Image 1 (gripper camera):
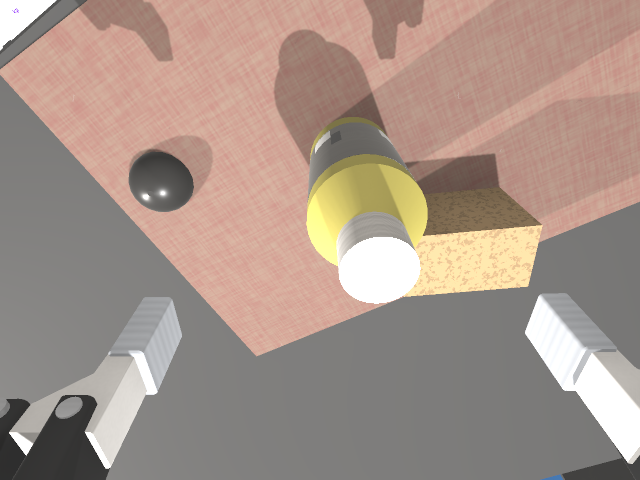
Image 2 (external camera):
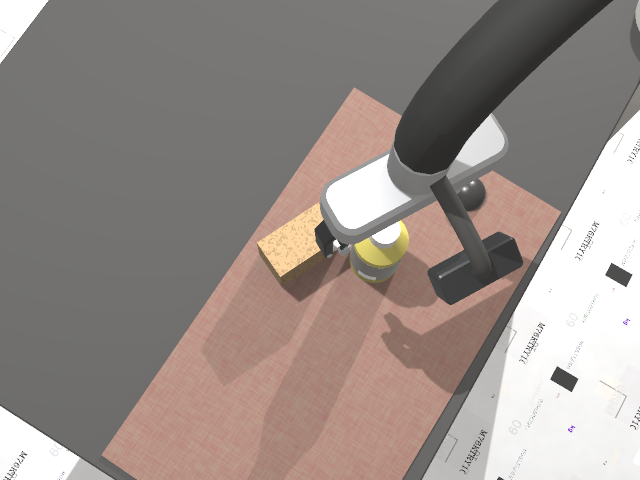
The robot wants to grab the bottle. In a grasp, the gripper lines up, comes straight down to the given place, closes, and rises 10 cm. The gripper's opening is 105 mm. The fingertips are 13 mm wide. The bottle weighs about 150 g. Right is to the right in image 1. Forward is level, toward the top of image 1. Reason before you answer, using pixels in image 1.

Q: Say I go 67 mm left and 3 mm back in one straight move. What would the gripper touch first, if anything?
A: Path of the gripper's tip: (354, 315) to (132, 324)
Height above the table: 144 mm to 144 mm
Nothing is in the way.
Answer: Nothing
